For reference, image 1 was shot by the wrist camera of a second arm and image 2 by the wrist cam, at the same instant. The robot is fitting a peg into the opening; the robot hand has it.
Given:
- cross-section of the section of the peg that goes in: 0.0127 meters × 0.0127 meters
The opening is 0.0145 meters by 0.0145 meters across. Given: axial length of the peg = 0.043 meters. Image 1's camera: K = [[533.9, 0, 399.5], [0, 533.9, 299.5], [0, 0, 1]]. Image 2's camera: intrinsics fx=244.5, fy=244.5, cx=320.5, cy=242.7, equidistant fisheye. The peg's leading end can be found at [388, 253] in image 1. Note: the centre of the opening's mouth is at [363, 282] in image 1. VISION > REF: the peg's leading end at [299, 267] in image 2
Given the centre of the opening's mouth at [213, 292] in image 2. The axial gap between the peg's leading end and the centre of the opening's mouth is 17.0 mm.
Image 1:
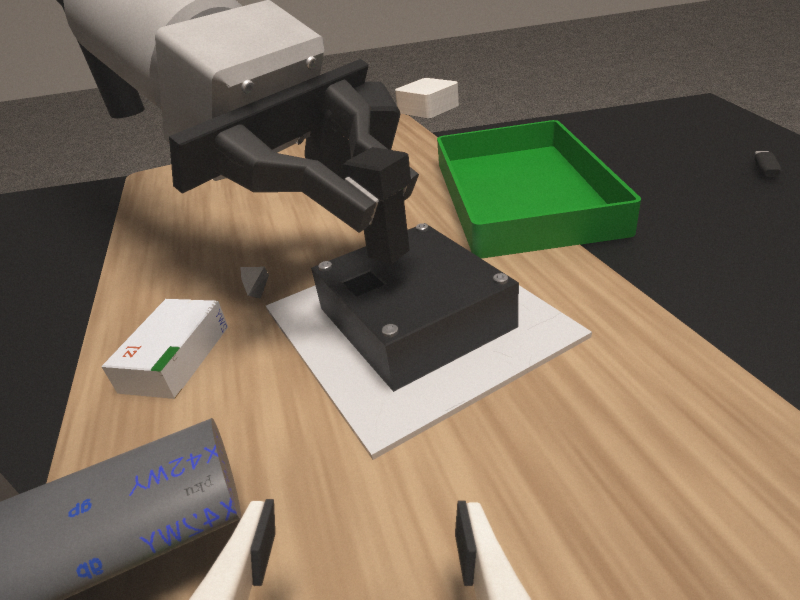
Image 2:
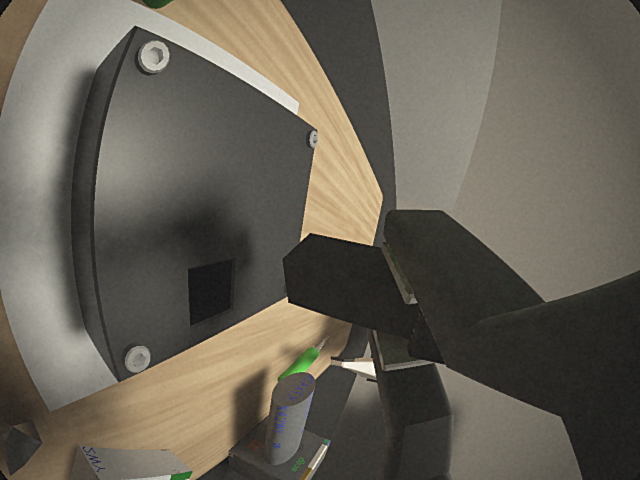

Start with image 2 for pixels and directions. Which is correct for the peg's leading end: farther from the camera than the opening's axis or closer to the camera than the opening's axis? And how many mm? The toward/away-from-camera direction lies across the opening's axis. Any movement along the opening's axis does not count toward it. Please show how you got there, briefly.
Image 2: tip at [299, 267], opening at [213, 292]
Image 1: tip at [388, 253], opening at [363, 282]
Let g be the gap along the axis, d the offset away from image 2's camera, and s the offset downward in image 2
s ≈ -13.3 mm
In image 2 it looks 15.8 mm out along the axis: 0.74 g + 0.66 d + 0.1 s = 15.8
In image 1 it looks 10.1 mm out along the axis: 0.84 g - 0.54 d + 0.03 s = 10.1
Solving: g = 17.0 mm, d = 6.9 mm
So: farther, 6.9 mm
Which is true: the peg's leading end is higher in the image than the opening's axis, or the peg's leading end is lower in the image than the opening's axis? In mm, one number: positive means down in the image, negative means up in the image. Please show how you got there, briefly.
Tip at [299, 267], opening at [213, 292]
Gap along the axis ≈ 17.0 mm
Pushed straight in, it lands at [246, 251]
Its miss has a component of 50.6 px up in the image
Scale that way ≈ 3.8 px/mm
Offset = 50.6 / 3.8 = 13.3 mm
So: -13.3
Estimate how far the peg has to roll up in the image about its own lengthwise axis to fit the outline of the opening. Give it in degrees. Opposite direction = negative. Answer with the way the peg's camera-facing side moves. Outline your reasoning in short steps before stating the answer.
Across its tip, its midline runs from [297, 244] to [300, 287]
Matched to the opening, that would run from [302, 241] to [296, 291]
So it's rolled about 22° down in the image
So: 22
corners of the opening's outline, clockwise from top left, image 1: [342, 281], [369, 270], [385, 283], [356, 295]
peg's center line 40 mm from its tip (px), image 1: [376, 163]
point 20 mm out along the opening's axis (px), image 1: [356, 244]
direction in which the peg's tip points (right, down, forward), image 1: [0.11, 0.81, 0.58]
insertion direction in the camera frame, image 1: [0.12, 0.81, 0.58]
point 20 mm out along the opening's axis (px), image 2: [279, 322]
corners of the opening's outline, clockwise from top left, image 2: [190, 270], [234, 260], [231, 309], [192, 327]
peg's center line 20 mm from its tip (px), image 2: [380, 288]
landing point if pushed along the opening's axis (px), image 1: [393, 286]
